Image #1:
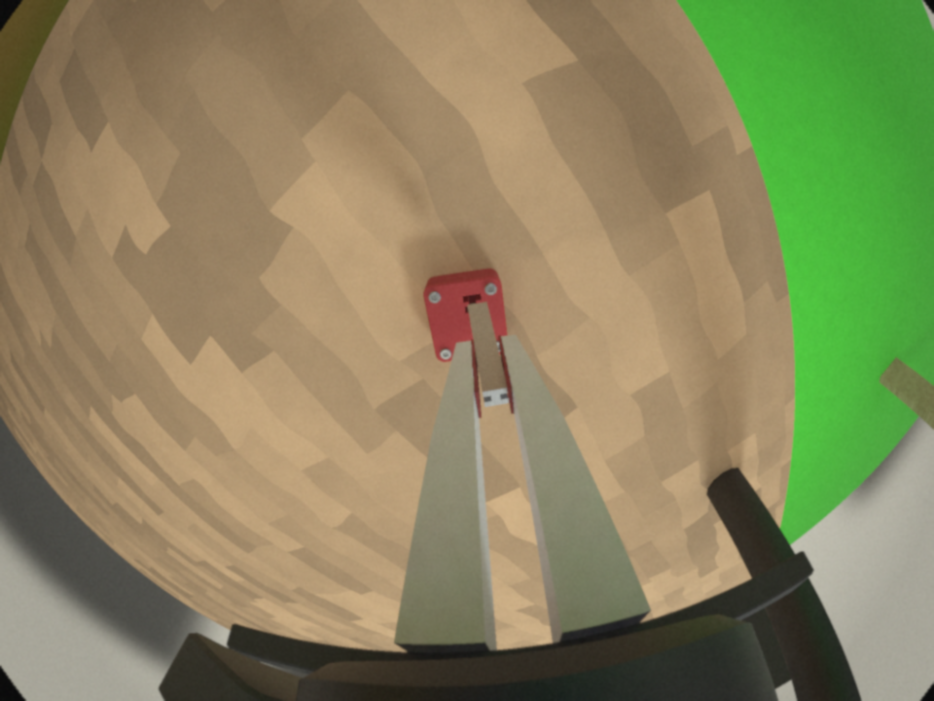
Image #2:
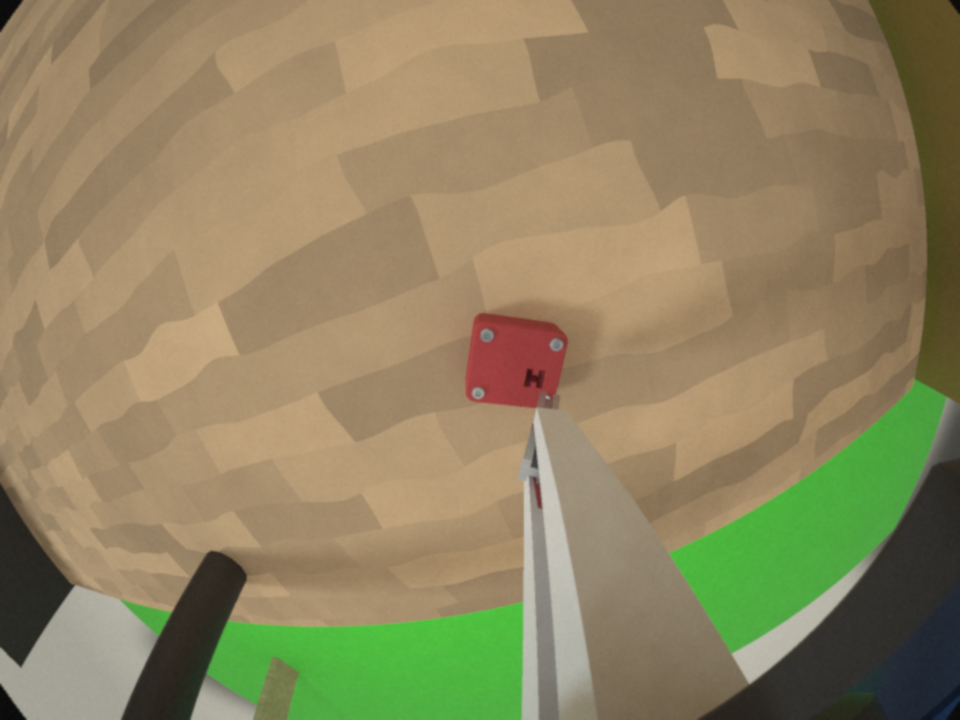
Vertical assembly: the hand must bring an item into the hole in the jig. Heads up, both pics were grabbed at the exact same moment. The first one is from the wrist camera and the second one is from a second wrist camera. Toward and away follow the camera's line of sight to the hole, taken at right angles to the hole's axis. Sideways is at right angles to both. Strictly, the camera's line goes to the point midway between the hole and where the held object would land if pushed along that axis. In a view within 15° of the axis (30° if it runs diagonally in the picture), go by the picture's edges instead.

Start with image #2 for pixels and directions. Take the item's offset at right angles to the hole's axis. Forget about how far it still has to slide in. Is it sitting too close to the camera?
No
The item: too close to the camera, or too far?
Too far
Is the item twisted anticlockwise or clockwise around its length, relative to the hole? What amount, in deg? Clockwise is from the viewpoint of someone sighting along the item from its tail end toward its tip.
0.0°
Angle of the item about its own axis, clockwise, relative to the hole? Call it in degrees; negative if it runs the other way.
0.0
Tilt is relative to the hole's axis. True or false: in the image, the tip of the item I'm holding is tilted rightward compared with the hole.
True
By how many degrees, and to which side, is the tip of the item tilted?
15.4° to the right
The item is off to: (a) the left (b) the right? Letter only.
b
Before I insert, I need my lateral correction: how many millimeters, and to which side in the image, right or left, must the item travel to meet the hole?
0.9 mm, left
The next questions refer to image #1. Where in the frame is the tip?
(478, 311)
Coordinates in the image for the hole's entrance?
(472, 303)
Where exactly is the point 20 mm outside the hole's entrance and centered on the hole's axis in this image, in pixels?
(473, 319)
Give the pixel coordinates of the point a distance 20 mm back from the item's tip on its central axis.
(484, 342)
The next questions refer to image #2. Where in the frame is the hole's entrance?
(534, 378)
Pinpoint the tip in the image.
(548, 402)
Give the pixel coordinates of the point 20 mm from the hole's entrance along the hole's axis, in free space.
(544, 398)
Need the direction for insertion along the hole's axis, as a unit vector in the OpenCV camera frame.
[-0.06, -0.33, 0.94]
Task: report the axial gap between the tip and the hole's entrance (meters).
0.0181 m
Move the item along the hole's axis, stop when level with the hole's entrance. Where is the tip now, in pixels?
(539, 384)
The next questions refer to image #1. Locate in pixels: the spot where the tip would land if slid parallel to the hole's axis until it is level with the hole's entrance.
(476, 297)
